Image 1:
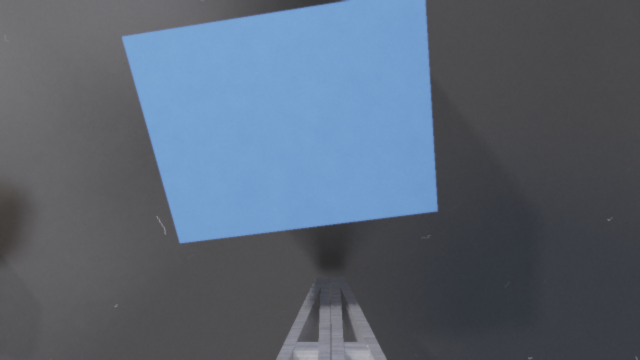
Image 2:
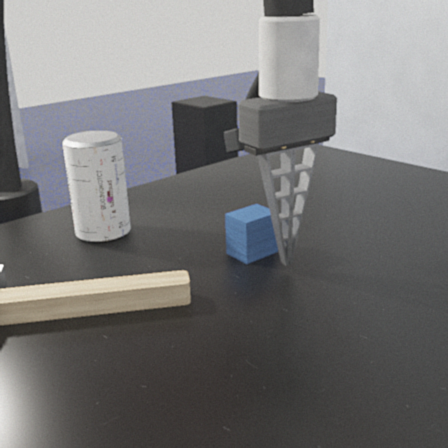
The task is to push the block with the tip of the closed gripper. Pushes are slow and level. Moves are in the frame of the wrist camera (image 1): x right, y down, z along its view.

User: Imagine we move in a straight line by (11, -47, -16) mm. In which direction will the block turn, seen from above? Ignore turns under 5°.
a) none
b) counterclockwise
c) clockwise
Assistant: b

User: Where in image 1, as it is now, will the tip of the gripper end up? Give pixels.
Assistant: (372, 122)

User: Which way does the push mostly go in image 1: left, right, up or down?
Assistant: up

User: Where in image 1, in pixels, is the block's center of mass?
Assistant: (299, 107)

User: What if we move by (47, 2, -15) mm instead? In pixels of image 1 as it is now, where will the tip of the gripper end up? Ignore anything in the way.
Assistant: (513, 312)

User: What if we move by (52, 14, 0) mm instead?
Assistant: (507, 334)
